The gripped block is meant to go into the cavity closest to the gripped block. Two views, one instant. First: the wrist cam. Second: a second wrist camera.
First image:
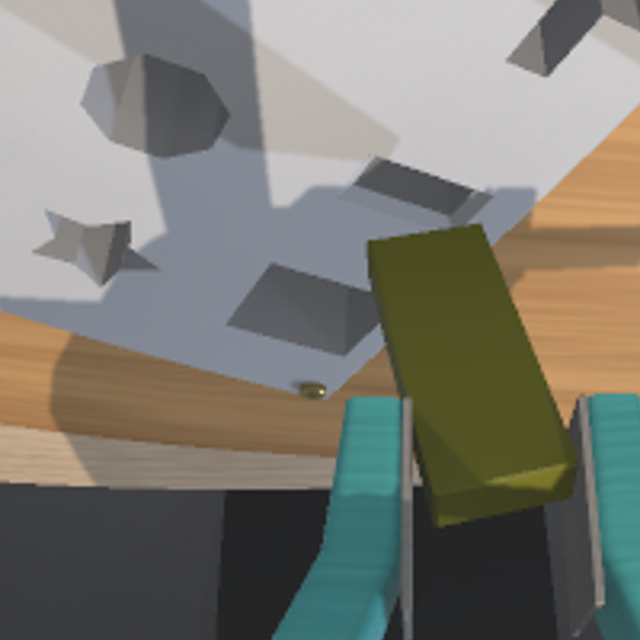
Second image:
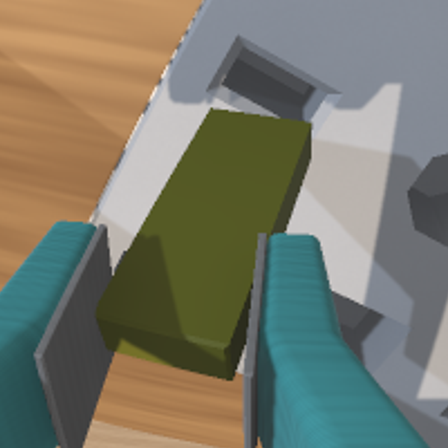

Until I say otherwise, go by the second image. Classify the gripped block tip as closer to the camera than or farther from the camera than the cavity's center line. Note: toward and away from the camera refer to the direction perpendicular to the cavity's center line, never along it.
Farther
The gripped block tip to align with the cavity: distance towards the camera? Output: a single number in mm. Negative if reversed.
3
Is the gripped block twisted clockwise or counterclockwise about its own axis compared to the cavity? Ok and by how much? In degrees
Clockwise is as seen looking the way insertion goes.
Counterclockwise, 28.2°
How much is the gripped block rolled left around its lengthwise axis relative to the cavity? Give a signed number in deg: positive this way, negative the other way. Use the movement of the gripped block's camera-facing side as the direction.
28.2
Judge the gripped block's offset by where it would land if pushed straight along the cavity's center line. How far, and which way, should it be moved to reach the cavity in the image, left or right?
1 mm right
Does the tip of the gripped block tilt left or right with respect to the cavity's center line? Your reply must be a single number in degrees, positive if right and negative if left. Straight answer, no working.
11.0
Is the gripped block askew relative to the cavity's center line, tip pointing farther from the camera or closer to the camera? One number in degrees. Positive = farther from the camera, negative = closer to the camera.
-15.7
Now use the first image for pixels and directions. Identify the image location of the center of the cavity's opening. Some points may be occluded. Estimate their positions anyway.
(414, 196)
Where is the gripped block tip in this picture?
(423, 249)
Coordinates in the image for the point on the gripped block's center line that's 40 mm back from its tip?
(497, 470)
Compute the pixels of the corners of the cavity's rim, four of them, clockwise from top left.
(375, 164), (476, 198), (450, 226), (352, 194)
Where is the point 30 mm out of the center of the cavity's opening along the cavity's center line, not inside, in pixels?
(412, 370)
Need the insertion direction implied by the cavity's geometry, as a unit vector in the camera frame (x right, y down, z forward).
[0.01, -0.75, 0.66]
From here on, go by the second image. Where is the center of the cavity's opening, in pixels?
(273, 92)
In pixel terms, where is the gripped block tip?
(261, 132)
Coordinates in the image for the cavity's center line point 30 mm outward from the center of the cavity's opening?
(265, 163)
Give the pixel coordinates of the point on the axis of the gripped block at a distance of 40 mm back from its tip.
(173, 324)
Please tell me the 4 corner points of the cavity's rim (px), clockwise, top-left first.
(242, 49), (328, 97), (304, 134), (219, 88)
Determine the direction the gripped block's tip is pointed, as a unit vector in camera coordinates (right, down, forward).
[0.24, -0.60, 0.76]
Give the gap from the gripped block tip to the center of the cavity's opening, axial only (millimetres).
12 mm
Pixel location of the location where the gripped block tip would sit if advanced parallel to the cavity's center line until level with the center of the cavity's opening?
(265, 107)
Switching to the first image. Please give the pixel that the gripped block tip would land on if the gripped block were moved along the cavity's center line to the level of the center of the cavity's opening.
(423, 185)
